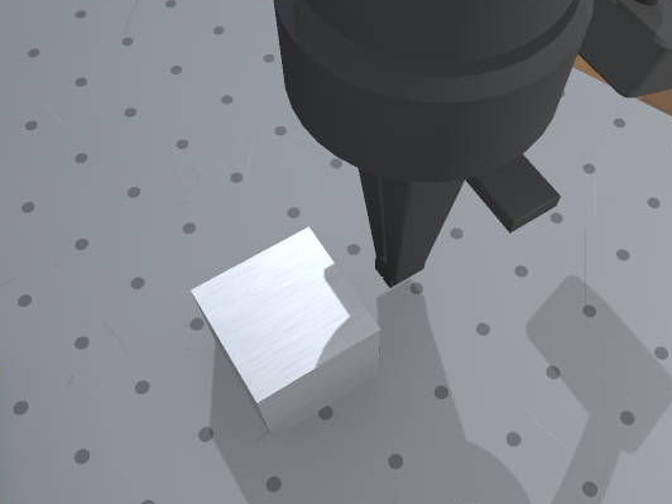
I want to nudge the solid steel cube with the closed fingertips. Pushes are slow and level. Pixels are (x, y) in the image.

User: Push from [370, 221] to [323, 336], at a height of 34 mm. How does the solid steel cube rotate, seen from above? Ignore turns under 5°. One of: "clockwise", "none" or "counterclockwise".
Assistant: clockwise
